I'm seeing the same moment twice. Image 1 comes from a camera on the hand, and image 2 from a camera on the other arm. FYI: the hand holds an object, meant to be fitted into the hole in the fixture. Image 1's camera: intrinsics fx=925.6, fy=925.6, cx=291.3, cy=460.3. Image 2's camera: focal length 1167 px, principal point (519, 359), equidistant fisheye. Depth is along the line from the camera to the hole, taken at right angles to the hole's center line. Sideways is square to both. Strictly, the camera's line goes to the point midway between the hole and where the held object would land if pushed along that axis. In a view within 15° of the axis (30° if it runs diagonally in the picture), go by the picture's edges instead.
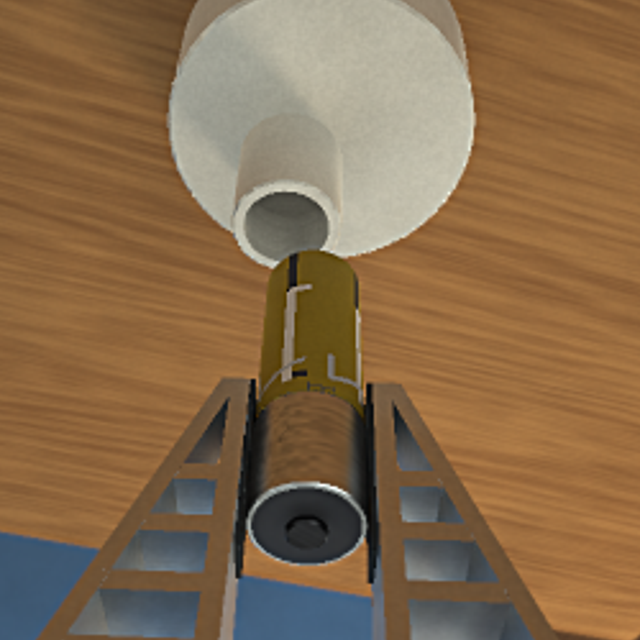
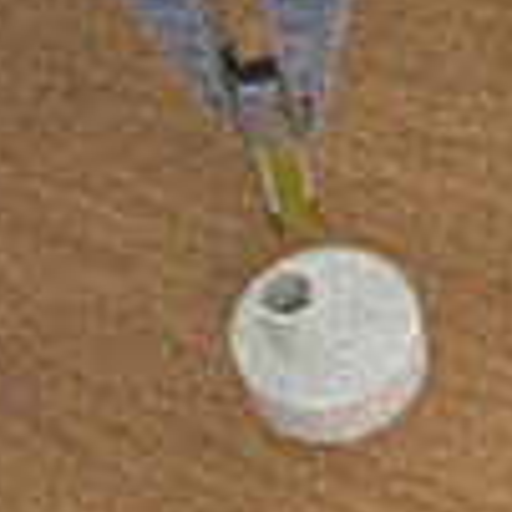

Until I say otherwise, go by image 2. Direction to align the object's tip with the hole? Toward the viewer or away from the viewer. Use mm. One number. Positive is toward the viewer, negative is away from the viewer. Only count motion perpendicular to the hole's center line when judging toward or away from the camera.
3.4
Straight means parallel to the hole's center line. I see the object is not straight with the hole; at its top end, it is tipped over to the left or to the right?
It is tipped to the right.
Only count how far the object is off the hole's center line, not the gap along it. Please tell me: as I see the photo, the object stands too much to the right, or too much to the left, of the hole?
Too much to the right
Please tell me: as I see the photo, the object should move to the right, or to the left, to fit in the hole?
To the left
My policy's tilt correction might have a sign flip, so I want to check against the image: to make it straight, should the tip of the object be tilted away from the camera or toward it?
The tip should be tilted away from the camera.
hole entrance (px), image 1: (286, 228)
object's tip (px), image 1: (313, 289)
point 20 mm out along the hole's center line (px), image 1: (281, 303)
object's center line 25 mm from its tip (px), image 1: (310, 391)
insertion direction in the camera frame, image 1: [0.04, -0.78, 0.63]
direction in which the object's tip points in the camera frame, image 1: [0.03, -0.69, 0.73]
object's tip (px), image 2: (292, 221)
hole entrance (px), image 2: (286, 292)
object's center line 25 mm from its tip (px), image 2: (276, 149)
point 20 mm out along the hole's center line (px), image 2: (271, 249)
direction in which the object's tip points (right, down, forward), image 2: [0.03, 0.64, 0.77]
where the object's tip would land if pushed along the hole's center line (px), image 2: (309, 274)
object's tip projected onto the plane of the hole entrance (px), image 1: (316, 196)
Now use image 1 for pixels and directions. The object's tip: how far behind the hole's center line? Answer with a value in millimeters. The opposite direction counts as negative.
-6.9
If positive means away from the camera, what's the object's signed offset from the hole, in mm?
-6.9 mm
